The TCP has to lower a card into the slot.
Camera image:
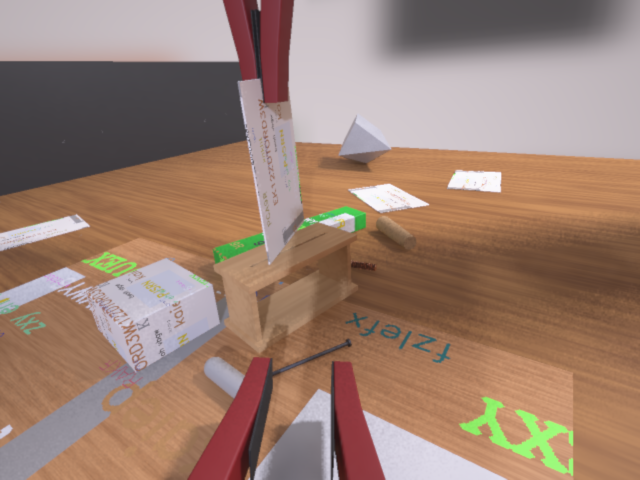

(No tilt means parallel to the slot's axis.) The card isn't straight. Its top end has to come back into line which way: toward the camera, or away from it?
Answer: away
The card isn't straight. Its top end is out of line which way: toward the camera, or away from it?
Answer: toward
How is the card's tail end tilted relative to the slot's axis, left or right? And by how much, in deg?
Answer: 2° left
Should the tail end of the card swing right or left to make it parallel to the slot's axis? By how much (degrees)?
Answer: 2° right
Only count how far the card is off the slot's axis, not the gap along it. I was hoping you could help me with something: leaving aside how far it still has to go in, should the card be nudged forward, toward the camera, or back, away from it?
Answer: forward
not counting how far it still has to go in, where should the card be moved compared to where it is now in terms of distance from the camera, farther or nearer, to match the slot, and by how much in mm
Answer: nearer, 7 mm
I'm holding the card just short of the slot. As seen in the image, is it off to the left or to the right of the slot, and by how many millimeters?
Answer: To the left, 2 mm
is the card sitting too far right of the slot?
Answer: no
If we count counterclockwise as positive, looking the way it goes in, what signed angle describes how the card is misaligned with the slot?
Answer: 29°
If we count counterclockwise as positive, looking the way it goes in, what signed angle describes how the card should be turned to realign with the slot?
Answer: -29°
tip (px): (288, 240)
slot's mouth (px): (292, 247)
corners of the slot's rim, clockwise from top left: (250, 265), (325, 232), (327, 233), (252, 266)
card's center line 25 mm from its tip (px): (282, 199)
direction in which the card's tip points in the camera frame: [0.10, 0.91, 0.41]
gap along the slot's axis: 1 mm
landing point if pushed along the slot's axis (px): (288, 242)
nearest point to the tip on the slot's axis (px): (291, 245)
